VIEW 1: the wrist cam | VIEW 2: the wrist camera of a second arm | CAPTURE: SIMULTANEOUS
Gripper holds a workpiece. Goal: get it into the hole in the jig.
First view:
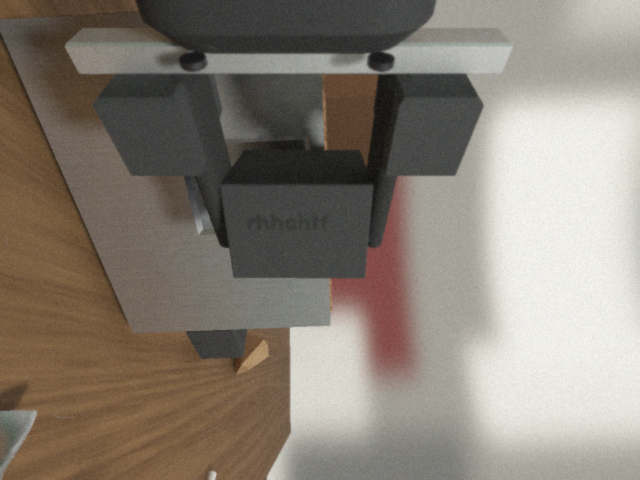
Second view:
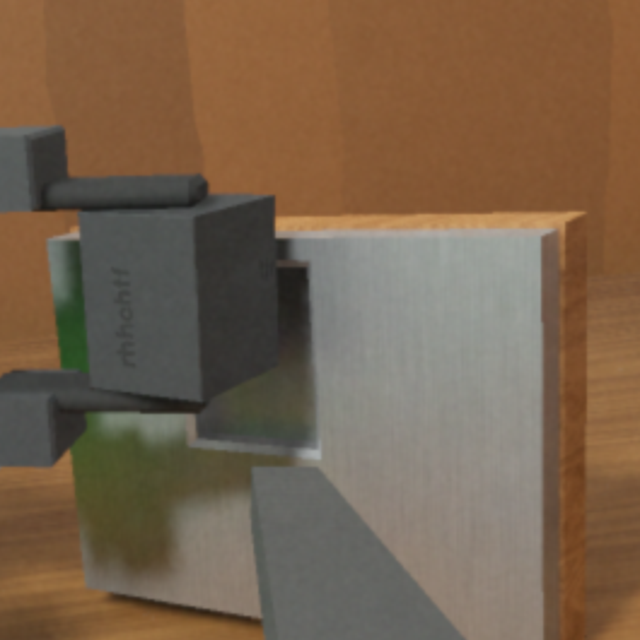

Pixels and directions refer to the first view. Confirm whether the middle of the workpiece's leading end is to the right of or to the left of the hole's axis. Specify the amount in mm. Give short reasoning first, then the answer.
Leading end at (303, 190), hole at (249, 189)
Gap along the axis ≈ 6.5 mm
Pushed straight in, it lands at (303, 183)
Its miss has a component of 50.6 px to the right
Scale that way ≈ 2.61 px/mm
Offset = 50.6 / 2.61 = 19.4 mm
So: 19.4 mm right
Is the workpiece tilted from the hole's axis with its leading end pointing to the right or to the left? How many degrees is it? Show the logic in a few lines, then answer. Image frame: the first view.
Leading end at (303, 190)
30 mm back along its center line: (298, 227)
If it were straight, that would be at (299, 227)
The difference has a component of 1.0 px to the left
At about 3.39 px/mm, that's 1.0 / 3.39 = 0.3 mm
Its back end leans asin(0.3 / 30) = 1° that way, so its leading end points to the right
So: 1 degree right
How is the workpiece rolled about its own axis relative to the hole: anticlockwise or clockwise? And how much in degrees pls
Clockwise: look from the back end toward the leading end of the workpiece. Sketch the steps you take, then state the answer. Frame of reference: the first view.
Across its leading end, its midline runs from (249, 190) to (357, 190)
Matched to the hole, that would run from (249, 192) to (357, 187)
So it's rolled about 3° clockwise
So: 3 degrees clockwise
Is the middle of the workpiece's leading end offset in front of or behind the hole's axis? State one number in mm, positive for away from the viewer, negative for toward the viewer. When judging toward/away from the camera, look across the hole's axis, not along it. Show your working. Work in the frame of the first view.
The first view: leading end at (303, 190), hole at (249, 189)
The second view: leading end at (222, 278), hole at (246, 358)
Let g be the gap along the axis, d the offset away from the first view's camera, and s the offset to the right in the first view
s ≈ 19.4 mm
In the first view it looks -8.1 mm out along the axis: 0.4 g + 0.9 d - 0.16 s = -8.1
In the second view it looks -2.6 mm out along the axis: 0.54 g - 0.61 d - 0.58 s = -2.6
Solving: g = 6.5 mm, d = -8.4 mm
So: -8.4
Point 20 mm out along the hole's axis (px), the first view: (239, 210)
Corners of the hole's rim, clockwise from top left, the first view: (181, 146), (304, 140), (310, 226), (202, 231)
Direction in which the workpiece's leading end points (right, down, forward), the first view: [0.00, -0.50, 0.86]
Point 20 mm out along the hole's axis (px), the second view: (203, 377)
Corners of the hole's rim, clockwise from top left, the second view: (178, 267), (304, 268), (314, 452), (193, 440)
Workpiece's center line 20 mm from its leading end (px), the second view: (176, 293)
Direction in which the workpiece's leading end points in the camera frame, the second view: [0.54, -0.29, 0.79]
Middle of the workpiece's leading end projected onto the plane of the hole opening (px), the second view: (236, 273)
